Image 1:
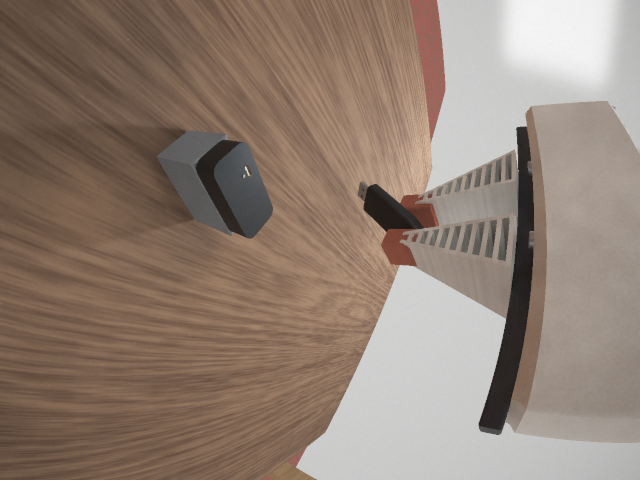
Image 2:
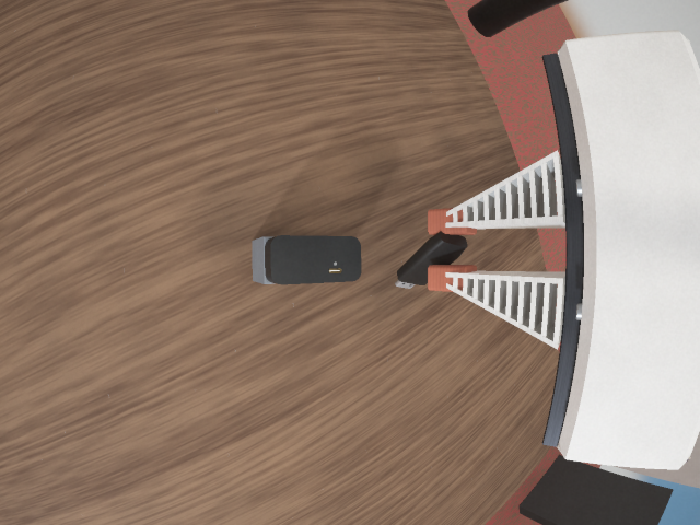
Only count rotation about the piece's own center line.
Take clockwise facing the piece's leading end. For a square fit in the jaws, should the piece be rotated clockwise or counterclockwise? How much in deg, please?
13° clockwise
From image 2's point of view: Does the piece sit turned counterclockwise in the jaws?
no
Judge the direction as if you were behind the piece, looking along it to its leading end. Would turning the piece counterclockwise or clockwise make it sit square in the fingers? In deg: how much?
13° counterclockwise
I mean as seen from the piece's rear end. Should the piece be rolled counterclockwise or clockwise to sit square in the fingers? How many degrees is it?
13° counterclockwise
